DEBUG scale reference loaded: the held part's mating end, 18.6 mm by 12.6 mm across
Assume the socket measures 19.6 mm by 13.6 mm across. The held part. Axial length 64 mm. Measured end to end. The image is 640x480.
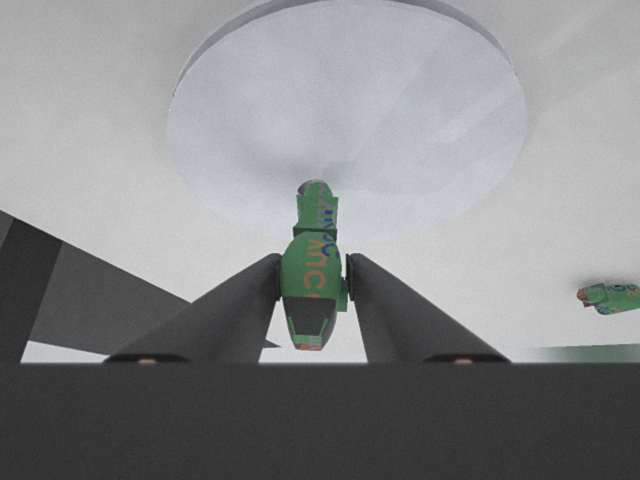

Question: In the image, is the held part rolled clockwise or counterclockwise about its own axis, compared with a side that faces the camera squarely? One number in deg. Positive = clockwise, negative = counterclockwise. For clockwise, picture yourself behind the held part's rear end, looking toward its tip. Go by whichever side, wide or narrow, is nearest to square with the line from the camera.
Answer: -2.7
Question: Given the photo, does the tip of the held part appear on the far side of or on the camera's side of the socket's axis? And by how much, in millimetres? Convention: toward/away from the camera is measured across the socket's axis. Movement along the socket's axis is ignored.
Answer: camera's side, 10.8 mm
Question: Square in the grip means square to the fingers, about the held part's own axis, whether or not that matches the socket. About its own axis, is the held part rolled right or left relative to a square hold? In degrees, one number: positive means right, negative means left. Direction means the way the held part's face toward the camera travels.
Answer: 0.2
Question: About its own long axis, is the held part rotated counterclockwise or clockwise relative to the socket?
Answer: counterclockwise
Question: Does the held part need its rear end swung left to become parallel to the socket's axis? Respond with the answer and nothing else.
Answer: no
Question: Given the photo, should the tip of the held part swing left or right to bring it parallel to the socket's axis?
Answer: left
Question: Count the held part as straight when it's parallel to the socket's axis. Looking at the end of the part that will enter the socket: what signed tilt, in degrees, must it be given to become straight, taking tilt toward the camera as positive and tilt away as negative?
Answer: 7.4°
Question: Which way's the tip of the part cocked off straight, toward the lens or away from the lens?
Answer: Away
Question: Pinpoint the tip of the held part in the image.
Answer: (318, 196)
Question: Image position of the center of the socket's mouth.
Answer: (312, 191)
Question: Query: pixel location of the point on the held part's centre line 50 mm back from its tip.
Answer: (310, 305)
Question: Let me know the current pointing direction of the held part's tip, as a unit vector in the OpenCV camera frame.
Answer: [0.05, -0.83, 0.55]
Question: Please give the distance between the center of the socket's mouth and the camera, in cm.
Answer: 16.9 cm
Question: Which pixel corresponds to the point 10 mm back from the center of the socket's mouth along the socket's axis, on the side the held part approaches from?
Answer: (312, 209)
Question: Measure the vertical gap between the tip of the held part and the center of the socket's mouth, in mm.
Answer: 9.8 mm
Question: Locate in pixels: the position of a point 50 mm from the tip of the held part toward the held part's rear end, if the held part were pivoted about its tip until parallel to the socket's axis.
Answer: (318, 311)
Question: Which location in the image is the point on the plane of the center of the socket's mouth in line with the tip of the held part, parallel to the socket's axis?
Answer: (318, 177)
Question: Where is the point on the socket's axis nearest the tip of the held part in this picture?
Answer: (312, 209)
